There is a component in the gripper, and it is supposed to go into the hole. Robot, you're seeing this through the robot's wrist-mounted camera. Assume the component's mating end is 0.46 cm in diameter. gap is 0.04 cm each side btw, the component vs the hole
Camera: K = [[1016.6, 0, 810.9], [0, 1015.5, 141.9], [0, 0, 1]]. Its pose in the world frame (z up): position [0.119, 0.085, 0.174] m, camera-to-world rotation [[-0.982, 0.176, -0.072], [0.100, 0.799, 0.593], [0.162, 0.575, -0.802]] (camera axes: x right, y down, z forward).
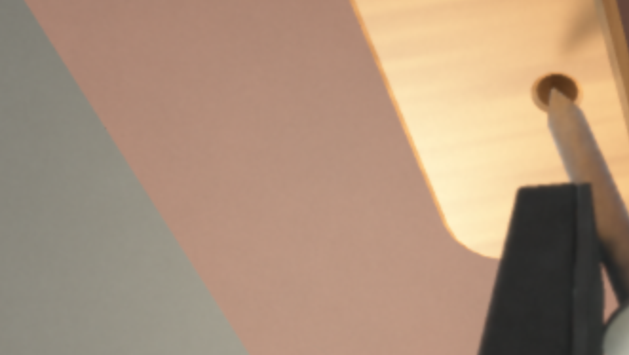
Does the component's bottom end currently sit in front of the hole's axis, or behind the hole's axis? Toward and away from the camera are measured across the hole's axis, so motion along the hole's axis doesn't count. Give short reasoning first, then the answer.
Leading end at (553, 90), hole at (557, 94)
Gap along the axis ≈ 3.6 mm
Pushed straight in, it lands at (554, 76)
Its miss has a component of 17.7 px toward the viewer
Scale that way ≈ 6.46 px/mm
Offset = 17.7 / 6.46 = 2.7 mm
Answer: in front
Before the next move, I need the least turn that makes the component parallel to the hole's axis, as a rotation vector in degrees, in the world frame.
[3, 14, 0]
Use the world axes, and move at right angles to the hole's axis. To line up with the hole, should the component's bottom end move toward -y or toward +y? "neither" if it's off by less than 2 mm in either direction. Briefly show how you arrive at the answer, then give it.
Move to the right ≈ 0.5 mm, along [-0.95, 0.30, 0.00]
Move away from the viewer ≈ 2.7 mm, along [0.30, 0.95, 0.00]
y: 0.5 × 0.3 + 2.7 × 0.95 = 2.7 mm
Answer: +y
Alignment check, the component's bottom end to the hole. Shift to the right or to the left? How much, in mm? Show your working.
Leading end at (553, 90), hole at (557, 94)
Gap along the axis ≈ 3.6 mm
Pushed straight in, it lands at (554, 76)
Its miss has a component of 3.8 px to the left
Scale that way ≈ 7.88 px/mm
Offset = 3.8 / 7.88 = 0.5 mm
Answer: right, 0.5 mm
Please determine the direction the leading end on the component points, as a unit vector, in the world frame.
[0.25, -0.05, -0.97]
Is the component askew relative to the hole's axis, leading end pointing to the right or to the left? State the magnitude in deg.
left, 14°
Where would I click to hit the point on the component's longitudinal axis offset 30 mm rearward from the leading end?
(615, 236)
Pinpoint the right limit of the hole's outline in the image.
(578, 95)
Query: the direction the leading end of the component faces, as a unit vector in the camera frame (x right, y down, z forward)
[-0.40, -0.55, 0.73]
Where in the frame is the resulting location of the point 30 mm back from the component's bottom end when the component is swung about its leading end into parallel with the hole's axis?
(541, 245)
